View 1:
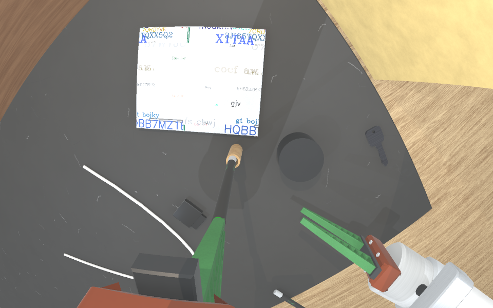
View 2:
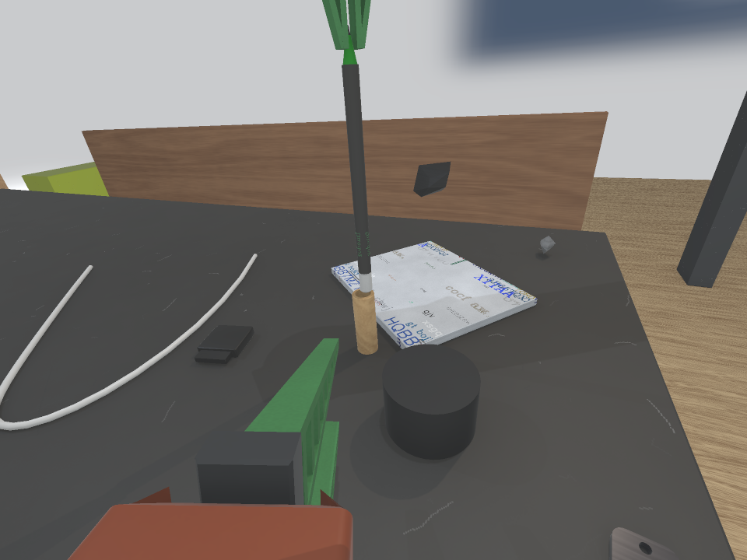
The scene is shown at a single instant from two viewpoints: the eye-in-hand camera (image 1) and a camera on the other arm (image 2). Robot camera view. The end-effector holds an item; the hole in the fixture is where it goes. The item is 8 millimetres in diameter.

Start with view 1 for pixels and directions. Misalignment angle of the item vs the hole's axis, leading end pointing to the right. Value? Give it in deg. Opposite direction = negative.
-1
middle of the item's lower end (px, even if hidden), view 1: (232, 159)
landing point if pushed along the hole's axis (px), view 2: (366, 291)
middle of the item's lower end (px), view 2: (366, 290)
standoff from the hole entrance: 0.11 cm
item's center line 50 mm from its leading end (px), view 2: (360, 214)
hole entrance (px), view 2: (362, 293)
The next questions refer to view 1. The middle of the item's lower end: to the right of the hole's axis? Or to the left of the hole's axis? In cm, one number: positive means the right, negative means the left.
-0.10
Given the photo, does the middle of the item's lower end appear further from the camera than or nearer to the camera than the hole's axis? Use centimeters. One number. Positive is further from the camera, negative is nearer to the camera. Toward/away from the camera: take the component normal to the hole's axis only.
-0.25
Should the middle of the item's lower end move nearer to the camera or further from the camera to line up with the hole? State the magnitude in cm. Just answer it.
further, 0.25 cm
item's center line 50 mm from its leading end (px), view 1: (228, 177)
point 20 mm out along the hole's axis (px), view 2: (360, 265)
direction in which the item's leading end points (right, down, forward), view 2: [0.05, 0.87, 0.49]
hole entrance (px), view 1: (233, 161)
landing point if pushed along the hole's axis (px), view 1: (232, 158)
